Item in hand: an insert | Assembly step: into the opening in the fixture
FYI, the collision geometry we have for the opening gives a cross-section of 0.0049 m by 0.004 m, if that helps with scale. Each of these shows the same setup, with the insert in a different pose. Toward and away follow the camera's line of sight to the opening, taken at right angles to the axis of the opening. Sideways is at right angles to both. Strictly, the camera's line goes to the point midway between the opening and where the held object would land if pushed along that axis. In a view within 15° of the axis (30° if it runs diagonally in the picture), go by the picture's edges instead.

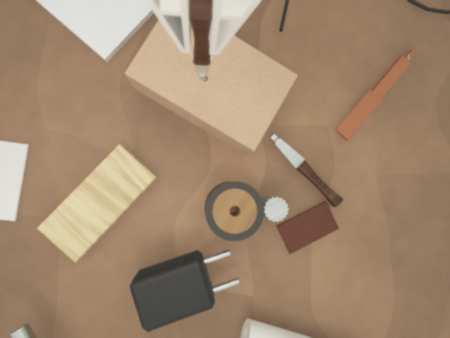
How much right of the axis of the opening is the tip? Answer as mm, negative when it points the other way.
-1.1

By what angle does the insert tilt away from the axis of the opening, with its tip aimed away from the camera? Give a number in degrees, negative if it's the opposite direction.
2

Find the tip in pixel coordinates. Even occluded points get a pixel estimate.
(202, 77)

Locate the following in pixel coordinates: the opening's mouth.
(204, 77)

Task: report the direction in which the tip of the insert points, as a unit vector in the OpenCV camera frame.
[-0.08, 0.01, 1.00]

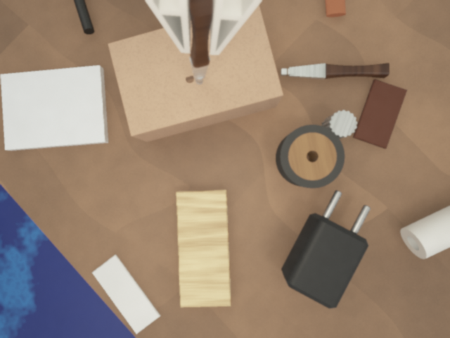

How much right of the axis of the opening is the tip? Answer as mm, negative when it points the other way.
4.4

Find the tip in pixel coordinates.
(199, 81)

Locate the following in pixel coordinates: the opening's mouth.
(189, 78)

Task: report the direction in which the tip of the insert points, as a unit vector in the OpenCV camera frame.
[-0.10, 0.06, 0.99]

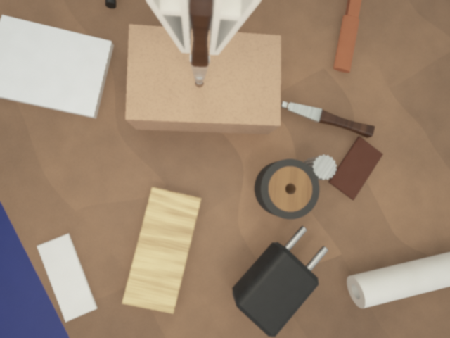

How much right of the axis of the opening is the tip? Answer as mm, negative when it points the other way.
0.0

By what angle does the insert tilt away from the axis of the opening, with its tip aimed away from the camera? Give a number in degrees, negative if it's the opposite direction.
0

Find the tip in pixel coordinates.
(199, 81)

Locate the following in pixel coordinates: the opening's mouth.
(199, 83)

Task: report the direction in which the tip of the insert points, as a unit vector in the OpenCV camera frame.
[-0.10, 0.06, 0.99]

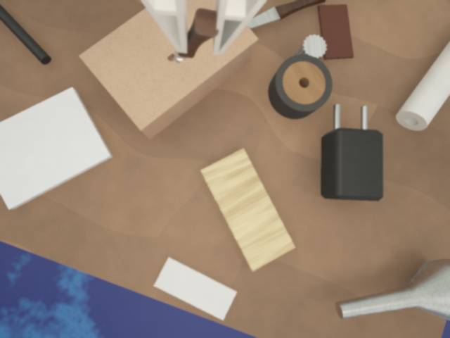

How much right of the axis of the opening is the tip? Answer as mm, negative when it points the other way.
3.3

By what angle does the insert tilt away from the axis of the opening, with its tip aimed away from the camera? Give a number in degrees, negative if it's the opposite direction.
18

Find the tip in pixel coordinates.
(177, 59)

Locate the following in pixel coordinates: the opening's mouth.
(171, 57)

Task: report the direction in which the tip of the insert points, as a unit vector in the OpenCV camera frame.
[-0.31, -0.19, 0.93]

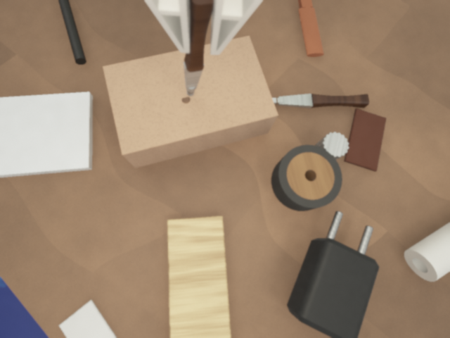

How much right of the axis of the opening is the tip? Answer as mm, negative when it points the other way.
2.9

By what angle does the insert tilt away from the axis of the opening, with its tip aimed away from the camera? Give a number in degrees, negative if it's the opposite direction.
2

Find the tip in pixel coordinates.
(190, 92)

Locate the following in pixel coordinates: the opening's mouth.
(185, 99)

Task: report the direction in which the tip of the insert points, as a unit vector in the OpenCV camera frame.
[-0.18, 0.22, 0.96]

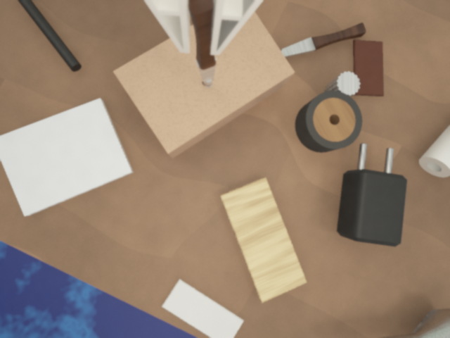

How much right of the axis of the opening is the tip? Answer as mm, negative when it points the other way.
1.6

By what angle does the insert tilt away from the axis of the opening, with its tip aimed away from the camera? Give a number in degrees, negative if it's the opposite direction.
-2

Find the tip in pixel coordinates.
(208, 84)

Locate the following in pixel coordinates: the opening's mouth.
(206, 82)

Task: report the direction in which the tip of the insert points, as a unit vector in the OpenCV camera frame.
[-0.02, 0.10, 0.99]

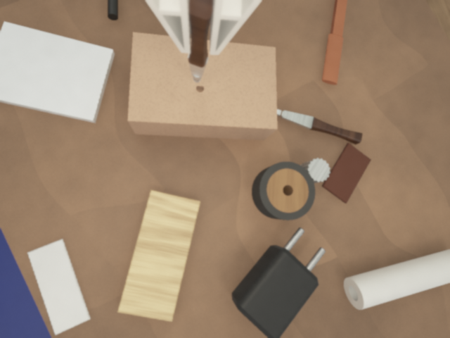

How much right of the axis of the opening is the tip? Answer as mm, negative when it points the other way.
-2.6

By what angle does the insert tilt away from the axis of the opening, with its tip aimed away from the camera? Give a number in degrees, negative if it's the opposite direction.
7

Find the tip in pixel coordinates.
(196, 79)

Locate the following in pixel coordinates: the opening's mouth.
(200, 88)

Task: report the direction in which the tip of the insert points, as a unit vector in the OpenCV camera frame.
[-0.12, 0.03, 0.99]

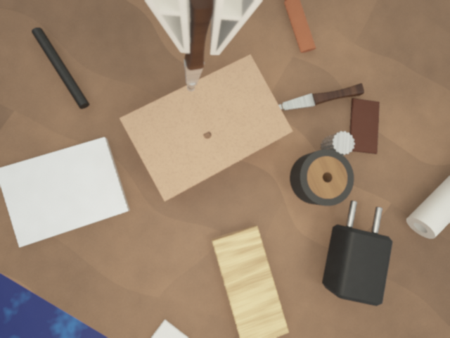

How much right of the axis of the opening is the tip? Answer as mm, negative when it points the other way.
-11.7

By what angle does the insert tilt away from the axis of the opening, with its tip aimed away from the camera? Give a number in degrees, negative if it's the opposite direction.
-5

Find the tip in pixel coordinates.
(190, 88)

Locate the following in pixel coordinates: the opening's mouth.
(207, 134)

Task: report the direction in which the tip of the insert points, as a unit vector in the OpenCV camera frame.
[-0.18, 0.16, 0.97]
